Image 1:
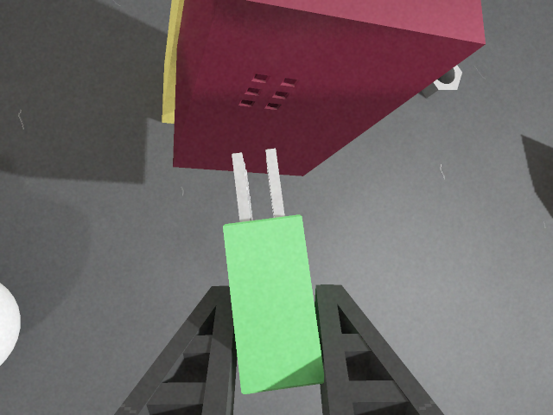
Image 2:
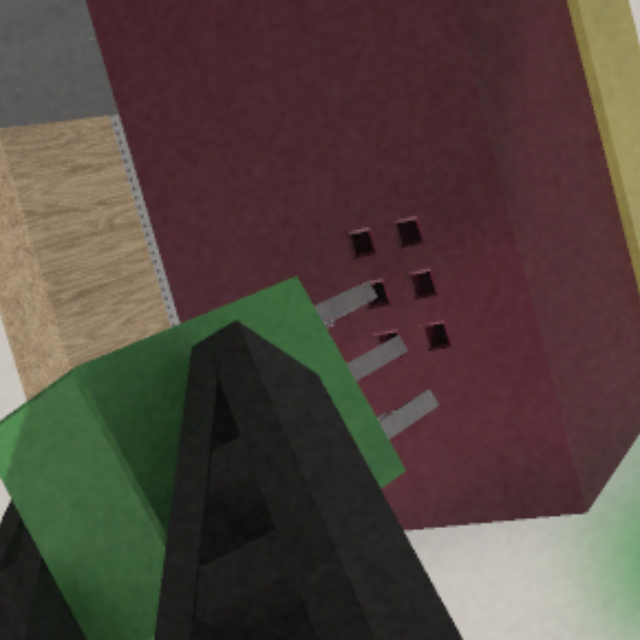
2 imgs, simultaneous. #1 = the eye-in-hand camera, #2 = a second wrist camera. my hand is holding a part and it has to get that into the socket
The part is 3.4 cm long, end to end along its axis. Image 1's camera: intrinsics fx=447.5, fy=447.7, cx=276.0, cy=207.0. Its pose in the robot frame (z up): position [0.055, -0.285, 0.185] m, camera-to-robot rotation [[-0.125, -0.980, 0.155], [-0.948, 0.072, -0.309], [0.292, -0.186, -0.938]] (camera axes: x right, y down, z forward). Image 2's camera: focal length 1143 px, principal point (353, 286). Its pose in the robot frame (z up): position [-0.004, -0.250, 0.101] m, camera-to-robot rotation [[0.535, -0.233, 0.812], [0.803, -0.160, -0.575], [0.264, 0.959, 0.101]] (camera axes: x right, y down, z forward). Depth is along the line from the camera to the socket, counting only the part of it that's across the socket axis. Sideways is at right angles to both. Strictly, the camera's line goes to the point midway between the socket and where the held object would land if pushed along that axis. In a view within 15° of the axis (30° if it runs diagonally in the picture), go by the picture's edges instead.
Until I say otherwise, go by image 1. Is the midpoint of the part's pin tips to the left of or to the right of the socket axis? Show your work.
Leading end at (255, 161), socket at (267, 93)
Gap along the axis ≈ 13.8 mm
Pushed straight in, it lands at (255, 82)
Its miss has a component of 12.0 px to the left
Scale that way ≈ 5.79 px/mm
Offset = 12.0 / 5.79 = 2.1 mm
So: left
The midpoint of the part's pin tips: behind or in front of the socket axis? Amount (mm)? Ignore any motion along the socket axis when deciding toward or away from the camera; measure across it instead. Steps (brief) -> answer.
Image 1: leading end at (255, 161), socket at (267, 93)
Image 2: leading end at (375, 358), socket at (398, 289)
Let g be the gap along the axis, d the offset away from image 1's camera, and s the offset to the right in image 1
s ≈ -2.1 mm
In image 1 it looks 10.7 mm out along the axis: 0.9 g + 0.43 d + 0.01 s = 10.7
In image 2 it looks 4.2 mm across the axis (down is positive): -1.0 d + 0.01 s = 4.2
Solving: g = 13.9 mm, d = -4.2 mm
So: in front, 4.2 mm
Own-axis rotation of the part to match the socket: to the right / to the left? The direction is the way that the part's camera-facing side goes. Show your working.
Across its leading end, its midline runs from (235, 164) to (275, 158)
Matched to the socket, that would run from (235, 162) to (274, 160)
So it's rolled about 17° to the left
So: right
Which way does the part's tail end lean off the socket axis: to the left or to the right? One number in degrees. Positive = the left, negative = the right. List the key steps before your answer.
Leading end at (255, 161)
30 mm back along its center line: (279, 352)
If it were straight, that would be at (255, 354)
The difference has a component of 23.9 px to the right
At about 6.66 px/mm, that's 23.9 / 6.66 = 3.6 mm
Its tail end leans asin(3.6 / 30) = 7° that way, so its leading end points to the left
So: -7
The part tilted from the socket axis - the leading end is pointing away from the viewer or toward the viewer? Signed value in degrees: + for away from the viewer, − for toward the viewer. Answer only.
-1
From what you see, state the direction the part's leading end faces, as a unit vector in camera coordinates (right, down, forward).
[-0.13, -0.98, 0.16]
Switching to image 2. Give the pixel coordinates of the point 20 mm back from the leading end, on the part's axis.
(226, 443)
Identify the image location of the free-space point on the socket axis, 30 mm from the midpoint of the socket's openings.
(231, 378)
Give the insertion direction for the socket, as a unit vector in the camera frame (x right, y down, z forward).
[0.44, -0.21, 0.87]
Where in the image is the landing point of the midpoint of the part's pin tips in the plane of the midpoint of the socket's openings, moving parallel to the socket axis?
(436, 319)
